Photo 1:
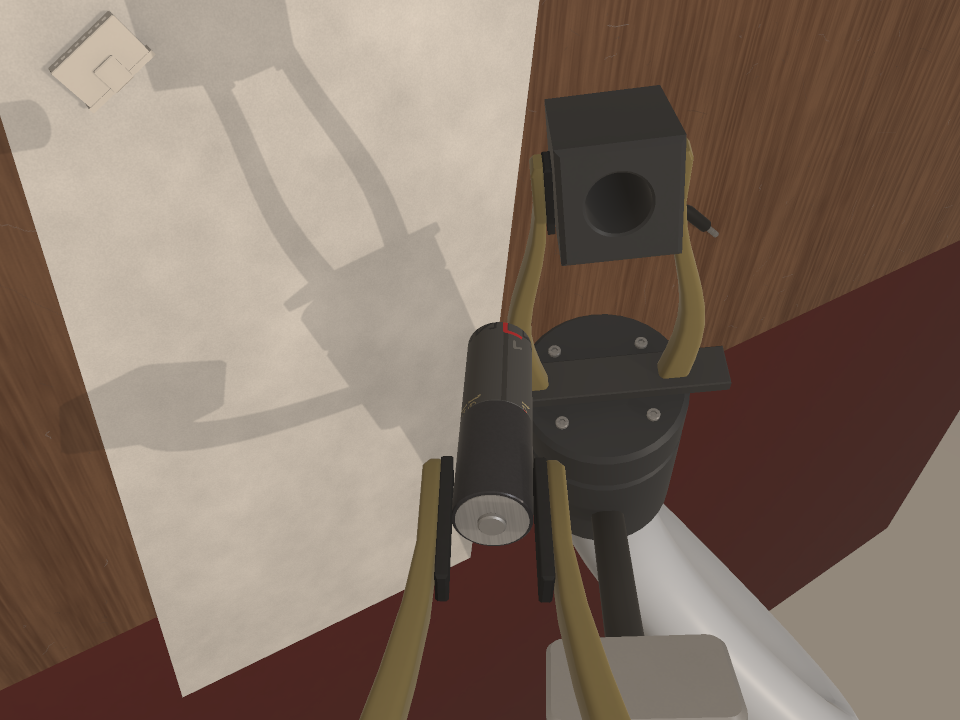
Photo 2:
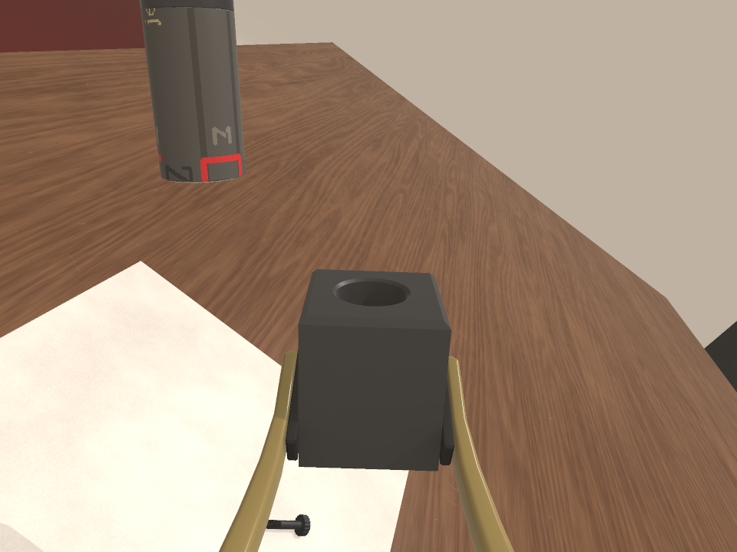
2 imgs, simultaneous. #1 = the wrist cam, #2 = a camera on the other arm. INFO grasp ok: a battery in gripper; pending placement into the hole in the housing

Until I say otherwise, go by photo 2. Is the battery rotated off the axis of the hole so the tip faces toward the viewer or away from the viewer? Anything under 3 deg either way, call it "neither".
neither
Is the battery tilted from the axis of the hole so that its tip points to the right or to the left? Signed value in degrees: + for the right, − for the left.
+2
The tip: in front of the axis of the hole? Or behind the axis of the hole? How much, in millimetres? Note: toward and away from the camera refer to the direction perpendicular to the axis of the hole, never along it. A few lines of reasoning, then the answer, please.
Photo 2: tip at (204, 176), hole at (371, 291)
Photo 1: tip at (499, 347), hole at (618, 204)
Let g be the gap along the axis, d the offset away from photo 2's camera, and s the offset to the right in photo 2
s ≈ -32.2 mm
In photo 2 it looks 18.8 mm out along the axis: 0.93 g + 0.36 d + 0.05 s = 18.8
In photo 1 it looks 21.6 mm out along the axis: 0.47 g - 0.87 d + 0.11 s = 21.6
Solving: g = 27.4 mm, d = -14.1 mm
=> In front, 14.1 mm
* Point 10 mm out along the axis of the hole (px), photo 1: (624, 225)
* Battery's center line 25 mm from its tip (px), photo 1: (496, 422)
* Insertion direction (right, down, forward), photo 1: [0.01, -0.62, 0.79]
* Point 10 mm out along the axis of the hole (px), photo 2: (373, 247)
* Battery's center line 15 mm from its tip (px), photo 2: (195, 85)
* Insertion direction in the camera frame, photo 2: [-0.04, 0.94, 0.34]
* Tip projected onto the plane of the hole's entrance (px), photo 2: (212, 319)
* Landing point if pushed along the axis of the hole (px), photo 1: (498, 282)
